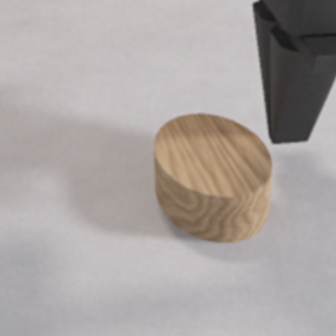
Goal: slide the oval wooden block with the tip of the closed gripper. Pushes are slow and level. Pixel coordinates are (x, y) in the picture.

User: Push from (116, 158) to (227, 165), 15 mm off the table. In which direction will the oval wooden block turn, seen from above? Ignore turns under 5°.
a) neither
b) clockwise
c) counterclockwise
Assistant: a
